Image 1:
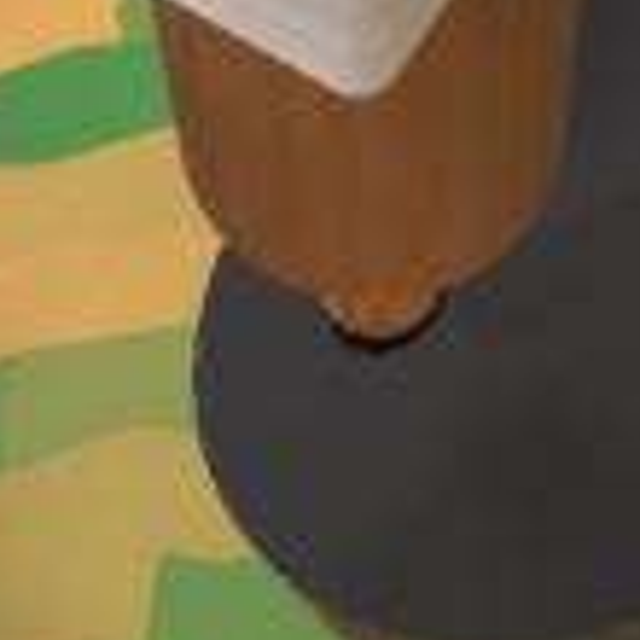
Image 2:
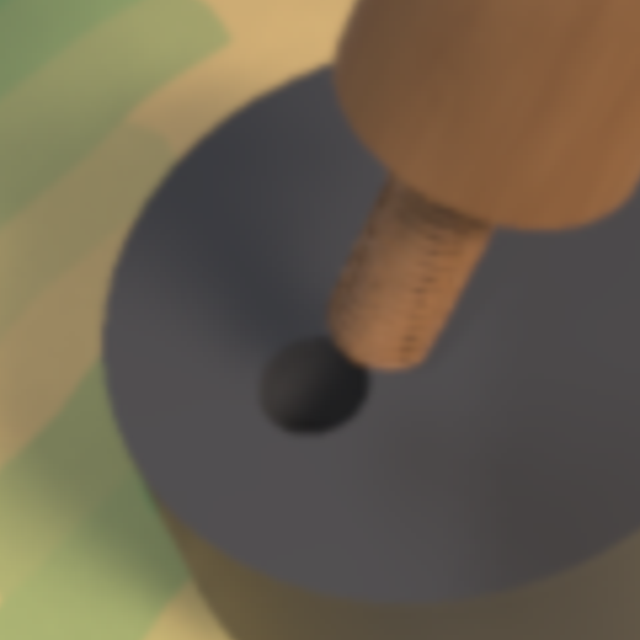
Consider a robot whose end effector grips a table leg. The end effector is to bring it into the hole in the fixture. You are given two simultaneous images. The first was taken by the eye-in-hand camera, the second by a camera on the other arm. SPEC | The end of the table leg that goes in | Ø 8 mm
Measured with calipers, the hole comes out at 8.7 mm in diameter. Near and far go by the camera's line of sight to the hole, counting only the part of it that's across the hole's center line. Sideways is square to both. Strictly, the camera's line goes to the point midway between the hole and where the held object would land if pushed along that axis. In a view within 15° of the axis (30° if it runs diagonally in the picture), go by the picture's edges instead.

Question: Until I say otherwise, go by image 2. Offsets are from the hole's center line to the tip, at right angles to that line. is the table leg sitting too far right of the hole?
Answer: yes
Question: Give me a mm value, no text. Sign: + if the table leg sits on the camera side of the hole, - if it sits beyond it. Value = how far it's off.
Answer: 3
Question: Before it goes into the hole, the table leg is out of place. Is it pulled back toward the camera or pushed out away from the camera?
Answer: Pulled back
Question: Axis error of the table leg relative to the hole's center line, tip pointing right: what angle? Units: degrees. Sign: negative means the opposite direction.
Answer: -26
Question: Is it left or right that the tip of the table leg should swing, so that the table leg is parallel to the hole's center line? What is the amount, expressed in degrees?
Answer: right, 26 degrees
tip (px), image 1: (378, 279)
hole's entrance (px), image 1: (389, 297)
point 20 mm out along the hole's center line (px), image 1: (261, 123)
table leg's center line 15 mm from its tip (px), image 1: (374, 181)
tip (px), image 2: (378, 327)
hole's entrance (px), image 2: (314, 385)
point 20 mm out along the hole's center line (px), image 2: (265, 228)
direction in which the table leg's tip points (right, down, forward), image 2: [-0.44, 0.55, 0.70]
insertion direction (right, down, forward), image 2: [-0.03, 0.49, 0.87]
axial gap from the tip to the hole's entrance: 9 mm
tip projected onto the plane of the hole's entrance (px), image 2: (395, 395)
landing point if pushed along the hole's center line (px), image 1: (435, 355)
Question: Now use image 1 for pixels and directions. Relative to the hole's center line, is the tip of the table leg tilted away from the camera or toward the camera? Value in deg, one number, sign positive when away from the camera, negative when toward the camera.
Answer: 23
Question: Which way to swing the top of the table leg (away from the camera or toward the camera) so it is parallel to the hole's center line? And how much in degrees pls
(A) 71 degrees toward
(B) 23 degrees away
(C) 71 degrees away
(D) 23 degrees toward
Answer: B
